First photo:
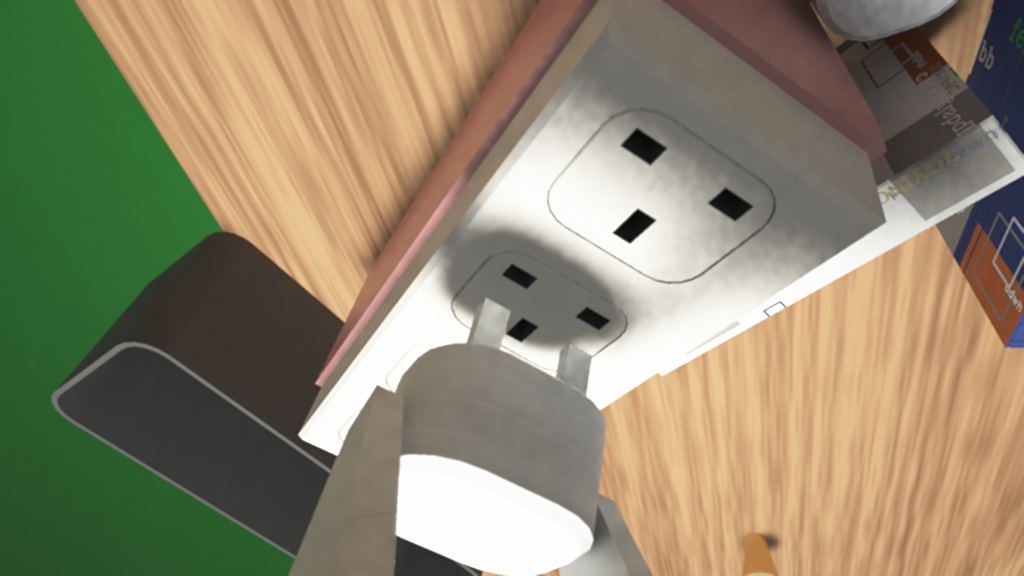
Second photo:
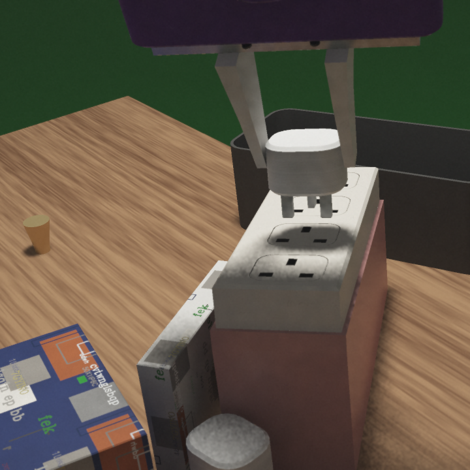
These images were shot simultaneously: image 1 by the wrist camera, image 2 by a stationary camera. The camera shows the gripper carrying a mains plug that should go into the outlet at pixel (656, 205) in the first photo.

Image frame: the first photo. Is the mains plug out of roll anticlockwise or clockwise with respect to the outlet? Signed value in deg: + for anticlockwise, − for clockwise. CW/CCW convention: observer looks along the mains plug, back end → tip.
0

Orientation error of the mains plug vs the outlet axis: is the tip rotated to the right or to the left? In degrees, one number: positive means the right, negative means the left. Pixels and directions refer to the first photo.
0

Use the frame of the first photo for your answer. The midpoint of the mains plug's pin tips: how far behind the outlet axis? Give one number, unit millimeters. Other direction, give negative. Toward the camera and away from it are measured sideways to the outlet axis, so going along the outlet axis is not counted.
+35.5

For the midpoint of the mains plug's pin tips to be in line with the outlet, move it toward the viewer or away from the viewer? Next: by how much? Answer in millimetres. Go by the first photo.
toward, 35.5 mm
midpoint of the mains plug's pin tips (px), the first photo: x=514, y=349
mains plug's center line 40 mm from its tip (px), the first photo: x=474, y=509
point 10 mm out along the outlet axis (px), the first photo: x=653, y=237
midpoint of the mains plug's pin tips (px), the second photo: x=310, y=210
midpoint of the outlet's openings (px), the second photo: x=289, y=267
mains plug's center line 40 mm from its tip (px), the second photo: x=305, y=144
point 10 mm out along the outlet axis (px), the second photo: x=288, y=250
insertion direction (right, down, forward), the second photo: [0.08, 0.92, 0.37]
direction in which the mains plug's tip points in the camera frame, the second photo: [0.09, 0.92, 0.37]
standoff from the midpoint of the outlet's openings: 16.5 mm
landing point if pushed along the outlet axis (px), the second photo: x=311, y=237
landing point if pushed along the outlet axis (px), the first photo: x=528, y=298
